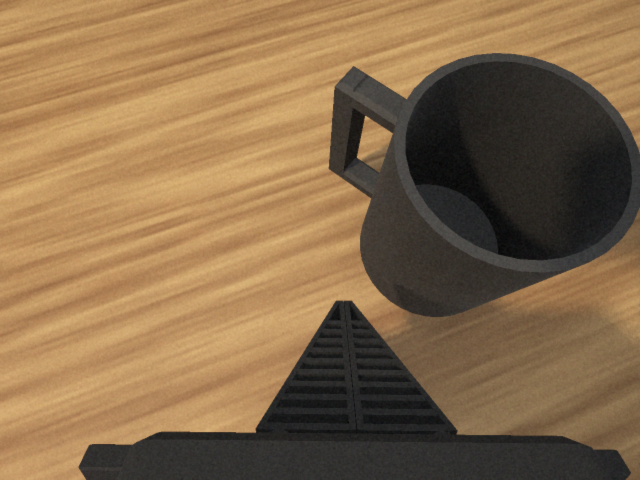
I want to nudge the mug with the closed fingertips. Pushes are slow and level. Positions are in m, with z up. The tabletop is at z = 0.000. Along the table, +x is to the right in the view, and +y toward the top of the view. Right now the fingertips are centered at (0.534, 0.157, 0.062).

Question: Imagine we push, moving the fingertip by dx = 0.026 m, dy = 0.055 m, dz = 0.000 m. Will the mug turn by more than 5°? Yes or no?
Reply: Yes

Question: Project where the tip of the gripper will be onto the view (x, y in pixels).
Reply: (403, 176)

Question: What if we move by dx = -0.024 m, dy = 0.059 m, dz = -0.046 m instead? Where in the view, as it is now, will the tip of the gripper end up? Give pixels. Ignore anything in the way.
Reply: (288, 211)

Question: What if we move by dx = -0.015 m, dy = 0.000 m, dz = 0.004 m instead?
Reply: (301, 313)
